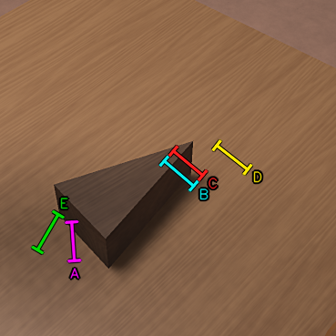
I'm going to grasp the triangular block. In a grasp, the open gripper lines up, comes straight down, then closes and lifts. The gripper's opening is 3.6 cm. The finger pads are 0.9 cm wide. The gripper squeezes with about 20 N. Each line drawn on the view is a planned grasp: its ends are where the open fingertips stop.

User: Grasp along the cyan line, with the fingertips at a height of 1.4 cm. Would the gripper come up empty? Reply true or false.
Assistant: false
